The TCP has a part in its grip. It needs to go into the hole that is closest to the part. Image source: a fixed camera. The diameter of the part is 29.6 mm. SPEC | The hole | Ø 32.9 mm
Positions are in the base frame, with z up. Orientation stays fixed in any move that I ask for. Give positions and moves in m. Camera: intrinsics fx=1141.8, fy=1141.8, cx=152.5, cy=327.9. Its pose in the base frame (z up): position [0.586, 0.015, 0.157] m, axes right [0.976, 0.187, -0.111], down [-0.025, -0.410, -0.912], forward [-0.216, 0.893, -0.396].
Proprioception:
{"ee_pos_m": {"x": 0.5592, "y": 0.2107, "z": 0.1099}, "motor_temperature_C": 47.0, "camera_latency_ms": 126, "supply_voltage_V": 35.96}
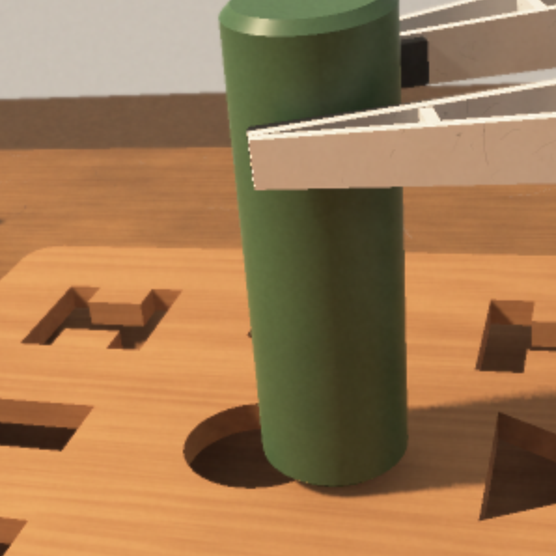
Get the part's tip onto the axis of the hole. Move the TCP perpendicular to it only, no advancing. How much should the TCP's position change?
{"x": -0.0166, "y": 0.0055, "z": 0.0002}
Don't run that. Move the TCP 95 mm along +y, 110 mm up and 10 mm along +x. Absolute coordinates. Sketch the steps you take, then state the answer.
Now at {"x": 0.5592, "y": 0.2107, "z": 0.1099}
Move by {"x": 0.0100, "y": 0.0950, "z": 0.1100}
x: 0.5592 + 0.0100 = 0.5692
y: 0.2107 + 0.0950 = 0.3057
z: 0.1099 + 0.1100 = 0.2199
Answer: {"x": 0.5692, "y": 0.3057, "z": 0.2199}
